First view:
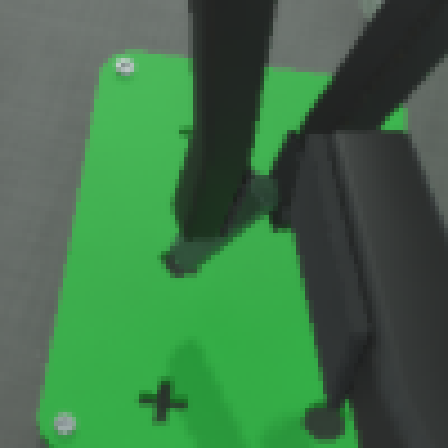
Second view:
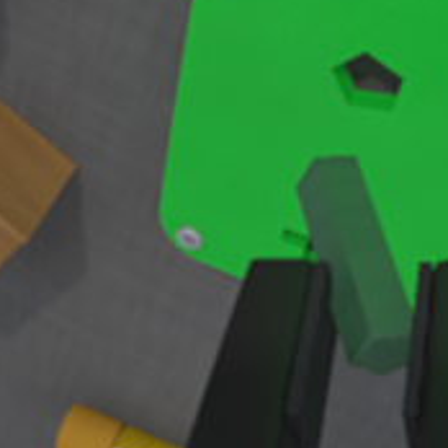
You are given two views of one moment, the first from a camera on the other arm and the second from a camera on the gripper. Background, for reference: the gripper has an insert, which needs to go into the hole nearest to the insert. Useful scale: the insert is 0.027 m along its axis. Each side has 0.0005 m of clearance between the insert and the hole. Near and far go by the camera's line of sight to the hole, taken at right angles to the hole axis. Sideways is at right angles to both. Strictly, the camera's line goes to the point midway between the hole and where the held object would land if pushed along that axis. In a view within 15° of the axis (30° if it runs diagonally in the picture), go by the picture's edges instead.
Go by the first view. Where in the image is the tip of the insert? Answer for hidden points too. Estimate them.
(183, 254)

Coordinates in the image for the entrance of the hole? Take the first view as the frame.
(182, 260)

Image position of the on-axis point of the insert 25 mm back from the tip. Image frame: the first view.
(259, 192)

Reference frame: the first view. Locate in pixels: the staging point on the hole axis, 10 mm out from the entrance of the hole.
(186, 234)

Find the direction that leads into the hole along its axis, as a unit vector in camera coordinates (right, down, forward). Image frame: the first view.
[0.05, 0.65, 0.76]

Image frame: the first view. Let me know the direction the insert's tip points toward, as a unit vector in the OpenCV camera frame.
[-0.48, 0.58, 0.65]

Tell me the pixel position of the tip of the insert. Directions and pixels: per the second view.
(329, 174)

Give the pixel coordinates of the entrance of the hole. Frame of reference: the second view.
(368, 83)

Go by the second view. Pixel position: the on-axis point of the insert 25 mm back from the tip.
(384, 341)

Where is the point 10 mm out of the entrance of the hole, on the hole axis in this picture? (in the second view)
(342, 136)

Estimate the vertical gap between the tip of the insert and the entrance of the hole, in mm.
11.2 mm

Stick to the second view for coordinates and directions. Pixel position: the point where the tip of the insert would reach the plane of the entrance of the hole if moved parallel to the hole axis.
(357, 114)

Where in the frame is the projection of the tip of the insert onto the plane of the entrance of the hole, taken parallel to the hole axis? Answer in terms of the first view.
(179, 282)

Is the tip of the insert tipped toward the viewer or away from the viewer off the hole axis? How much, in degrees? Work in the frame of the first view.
Toward, 9 deg

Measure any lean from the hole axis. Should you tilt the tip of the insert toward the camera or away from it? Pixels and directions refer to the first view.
away

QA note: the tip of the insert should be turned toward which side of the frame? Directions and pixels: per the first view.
Right

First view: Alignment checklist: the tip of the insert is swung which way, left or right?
left

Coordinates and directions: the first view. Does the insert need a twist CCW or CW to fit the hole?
It needs a 21° twist CW.

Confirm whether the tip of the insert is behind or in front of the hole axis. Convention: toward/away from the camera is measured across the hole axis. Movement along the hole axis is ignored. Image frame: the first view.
In front

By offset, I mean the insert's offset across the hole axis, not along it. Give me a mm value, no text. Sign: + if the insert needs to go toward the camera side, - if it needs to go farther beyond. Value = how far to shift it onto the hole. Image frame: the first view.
-5.5
